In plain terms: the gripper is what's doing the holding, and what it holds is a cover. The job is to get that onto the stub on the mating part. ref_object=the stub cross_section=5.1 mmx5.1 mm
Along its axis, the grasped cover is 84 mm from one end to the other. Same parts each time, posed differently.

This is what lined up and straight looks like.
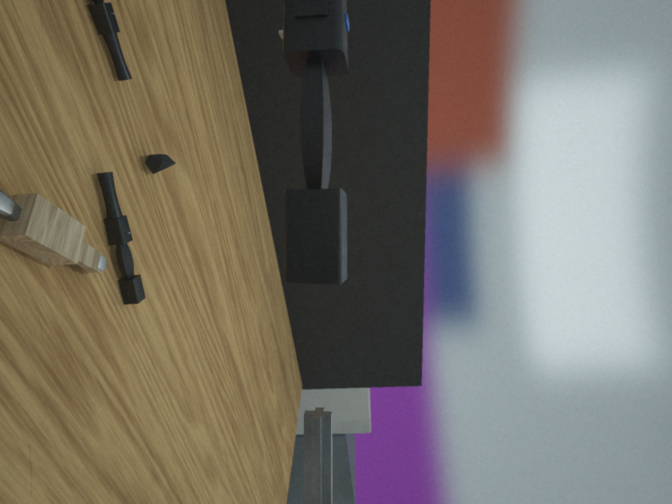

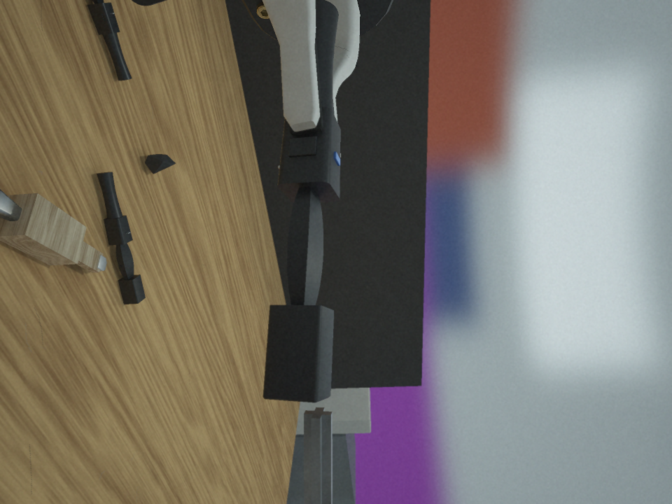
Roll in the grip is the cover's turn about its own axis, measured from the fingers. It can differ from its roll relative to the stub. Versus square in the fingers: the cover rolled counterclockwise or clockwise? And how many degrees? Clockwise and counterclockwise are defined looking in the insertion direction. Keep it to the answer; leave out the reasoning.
0°
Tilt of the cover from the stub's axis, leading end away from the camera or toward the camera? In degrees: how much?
toward, 14°
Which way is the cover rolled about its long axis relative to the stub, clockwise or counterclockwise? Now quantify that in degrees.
clockwise, 7°

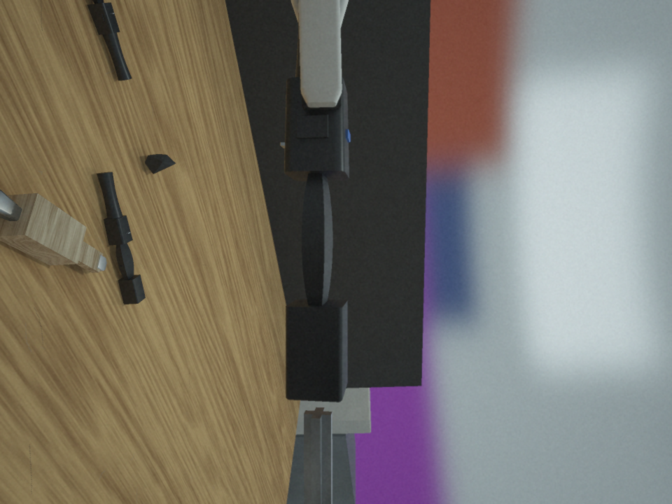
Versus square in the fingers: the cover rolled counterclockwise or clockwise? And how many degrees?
clockwise, 8°
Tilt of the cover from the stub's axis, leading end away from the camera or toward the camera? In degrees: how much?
0°
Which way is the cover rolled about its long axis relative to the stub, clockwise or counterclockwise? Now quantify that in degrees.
0°

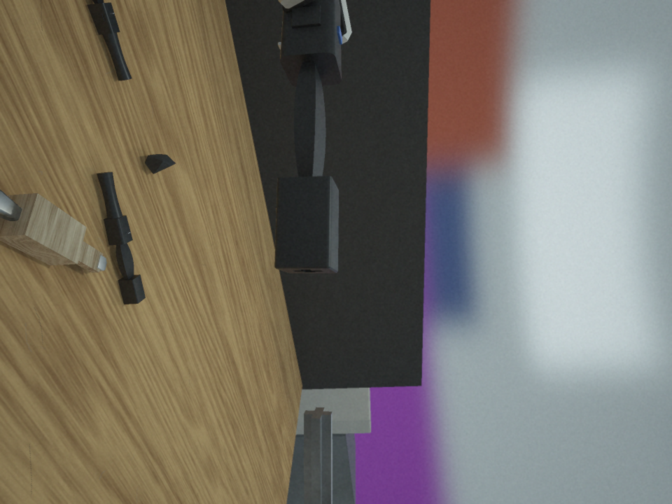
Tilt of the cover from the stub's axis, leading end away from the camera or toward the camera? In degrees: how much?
toward, 9°
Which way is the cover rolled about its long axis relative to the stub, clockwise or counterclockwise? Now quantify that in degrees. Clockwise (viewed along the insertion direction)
clockwise, 2°

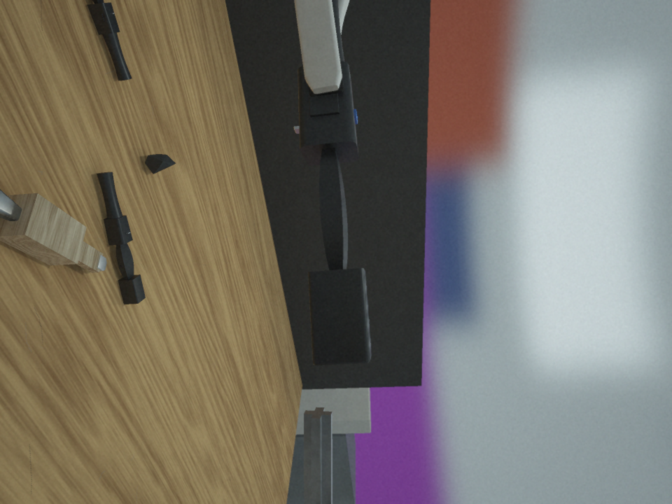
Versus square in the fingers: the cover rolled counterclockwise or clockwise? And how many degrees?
0°
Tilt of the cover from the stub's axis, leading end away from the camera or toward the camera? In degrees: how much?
toward, 9°
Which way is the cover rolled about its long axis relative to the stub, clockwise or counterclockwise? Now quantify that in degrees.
counterclockwise, 1°

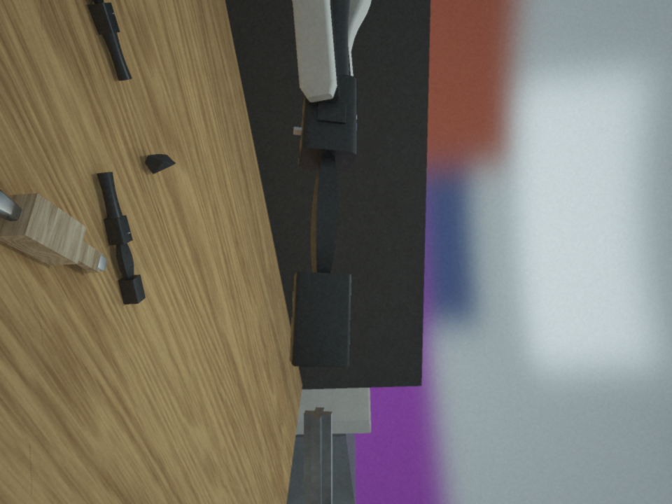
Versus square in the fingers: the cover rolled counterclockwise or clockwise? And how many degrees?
counterclockwise, 22°
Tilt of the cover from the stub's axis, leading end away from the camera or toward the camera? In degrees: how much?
toward, 11°
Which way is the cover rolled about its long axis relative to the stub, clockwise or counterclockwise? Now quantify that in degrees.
counterclockwise, 16°

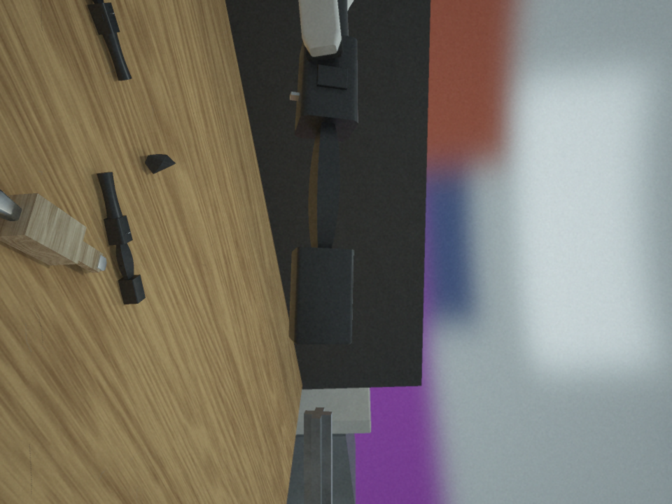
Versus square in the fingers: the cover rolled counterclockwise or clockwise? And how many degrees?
counterclockwise, 19°
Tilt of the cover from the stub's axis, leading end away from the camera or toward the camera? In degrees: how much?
toward, 7°
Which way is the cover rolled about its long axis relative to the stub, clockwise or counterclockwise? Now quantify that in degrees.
counterclockwise, 19°

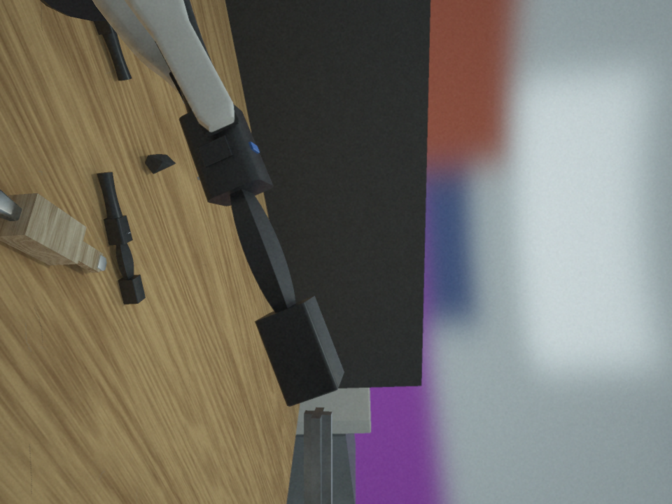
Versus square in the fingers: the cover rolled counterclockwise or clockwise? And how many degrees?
clockwise, 19°
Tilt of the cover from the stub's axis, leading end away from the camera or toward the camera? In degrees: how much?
toward, 4°
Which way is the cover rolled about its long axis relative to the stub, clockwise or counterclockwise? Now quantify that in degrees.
clockwise, 1°
